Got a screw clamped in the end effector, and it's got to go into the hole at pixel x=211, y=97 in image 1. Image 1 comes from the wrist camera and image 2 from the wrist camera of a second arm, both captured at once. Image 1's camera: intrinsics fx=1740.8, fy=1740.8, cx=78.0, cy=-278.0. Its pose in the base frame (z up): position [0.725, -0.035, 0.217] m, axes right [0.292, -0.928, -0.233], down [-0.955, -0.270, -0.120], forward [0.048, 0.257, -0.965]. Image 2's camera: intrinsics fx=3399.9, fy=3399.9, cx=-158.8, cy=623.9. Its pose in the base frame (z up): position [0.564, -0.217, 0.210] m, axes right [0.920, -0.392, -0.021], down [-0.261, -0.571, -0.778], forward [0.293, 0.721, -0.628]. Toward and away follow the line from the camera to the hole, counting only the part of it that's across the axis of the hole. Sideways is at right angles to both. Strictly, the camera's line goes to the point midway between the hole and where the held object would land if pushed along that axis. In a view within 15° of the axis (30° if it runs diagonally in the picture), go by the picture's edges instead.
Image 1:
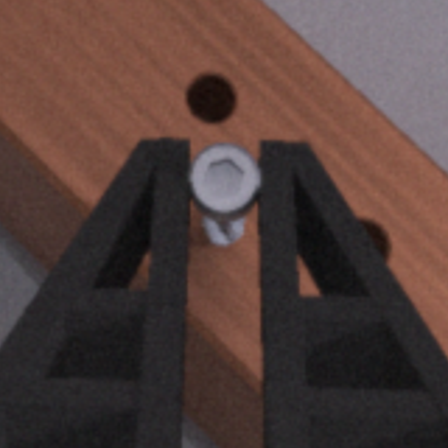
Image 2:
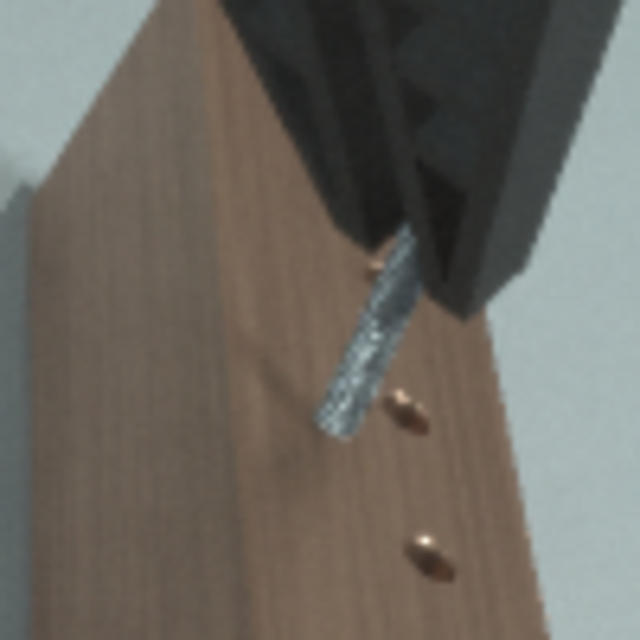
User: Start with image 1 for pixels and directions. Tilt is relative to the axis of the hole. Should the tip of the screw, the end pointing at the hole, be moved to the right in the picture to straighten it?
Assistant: No
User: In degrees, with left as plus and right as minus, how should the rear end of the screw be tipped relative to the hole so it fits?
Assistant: -10°
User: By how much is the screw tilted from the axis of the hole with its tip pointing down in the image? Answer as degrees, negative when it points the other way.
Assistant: -3
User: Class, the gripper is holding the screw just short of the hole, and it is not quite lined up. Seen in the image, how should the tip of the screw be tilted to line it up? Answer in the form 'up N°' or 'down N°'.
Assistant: down 3°
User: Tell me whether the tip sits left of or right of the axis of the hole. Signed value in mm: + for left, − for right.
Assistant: -0.5
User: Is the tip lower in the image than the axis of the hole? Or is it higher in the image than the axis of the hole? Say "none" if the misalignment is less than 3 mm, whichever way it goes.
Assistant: lower
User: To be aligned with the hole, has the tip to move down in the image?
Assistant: no
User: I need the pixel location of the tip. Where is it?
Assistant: (223, 225)
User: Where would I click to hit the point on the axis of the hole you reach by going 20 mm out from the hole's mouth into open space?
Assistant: (248, 40)
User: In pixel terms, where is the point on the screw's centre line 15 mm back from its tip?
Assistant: (223, 199)
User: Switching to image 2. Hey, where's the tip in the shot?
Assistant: (335, 425)
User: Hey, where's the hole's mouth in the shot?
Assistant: (406, 413)
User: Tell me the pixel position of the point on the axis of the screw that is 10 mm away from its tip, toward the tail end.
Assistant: (381, 326)
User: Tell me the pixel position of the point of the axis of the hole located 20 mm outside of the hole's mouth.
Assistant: (536, 241)
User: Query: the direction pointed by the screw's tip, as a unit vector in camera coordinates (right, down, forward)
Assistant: [-0.30, 0.79, 0.53]
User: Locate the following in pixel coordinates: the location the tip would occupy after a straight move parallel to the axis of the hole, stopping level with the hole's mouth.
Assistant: (326, 437)
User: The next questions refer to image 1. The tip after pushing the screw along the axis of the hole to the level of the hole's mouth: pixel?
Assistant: (221, 227)
